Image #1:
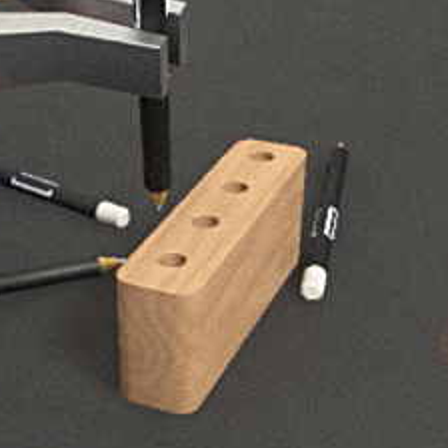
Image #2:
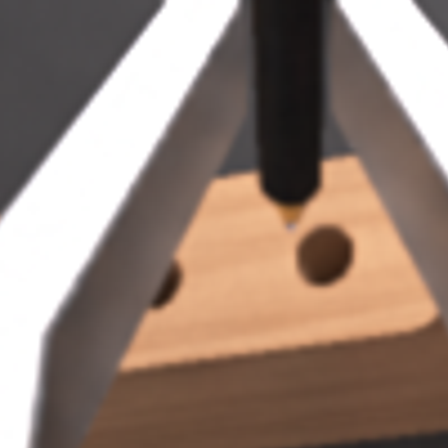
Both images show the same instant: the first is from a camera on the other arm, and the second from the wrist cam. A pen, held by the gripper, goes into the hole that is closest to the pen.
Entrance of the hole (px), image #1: x=171, y=259
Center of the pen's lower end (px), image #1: x=159, y=208
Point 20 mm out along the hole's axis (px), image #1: x=171, y=193
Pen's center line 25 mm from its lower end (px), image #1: x=156, y=141
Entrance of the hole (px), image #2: x=323, y=255
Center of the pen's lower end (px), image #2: x=290, y=228
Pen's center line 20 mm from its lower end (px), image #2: x=289, y=127
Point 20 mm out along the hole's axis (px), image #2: x=265, y=190
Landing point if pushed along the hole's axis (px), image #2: x=334, y=277
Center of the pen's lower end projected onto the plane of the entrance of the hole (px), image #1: x=159, y=259
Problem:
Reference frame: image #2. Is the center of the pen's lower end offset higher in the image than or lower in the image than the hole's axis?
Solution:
Lower
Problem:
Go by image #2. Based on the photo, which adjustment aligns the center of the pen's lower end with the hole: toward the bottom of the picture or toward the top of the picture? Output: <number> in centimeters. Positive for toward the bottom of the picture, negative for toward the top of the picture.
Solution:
-0.30
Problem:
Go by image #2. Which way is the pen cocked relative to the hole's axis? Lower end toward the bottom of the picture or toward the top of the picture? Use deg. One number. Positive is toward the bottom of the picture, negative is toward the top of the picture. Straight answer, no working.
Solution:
8
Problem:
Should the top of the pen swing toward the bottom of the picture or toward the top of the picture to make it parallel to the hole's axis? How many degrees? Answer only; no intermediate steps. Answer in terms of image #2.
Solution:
8° down
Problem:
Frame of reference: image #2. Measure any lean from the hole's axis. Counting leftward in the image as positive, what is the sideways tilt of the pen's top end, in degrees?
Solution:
-20°
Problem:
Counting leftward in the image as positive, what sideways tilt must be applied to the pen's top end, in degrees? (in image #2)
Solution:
20°
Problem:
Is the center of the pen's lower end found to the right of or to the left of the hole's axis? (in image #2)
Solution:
Right
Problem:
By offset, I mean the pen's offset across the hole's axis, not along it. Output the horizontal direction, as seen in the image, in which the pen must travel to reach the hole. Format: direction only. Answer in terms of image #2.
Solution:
left
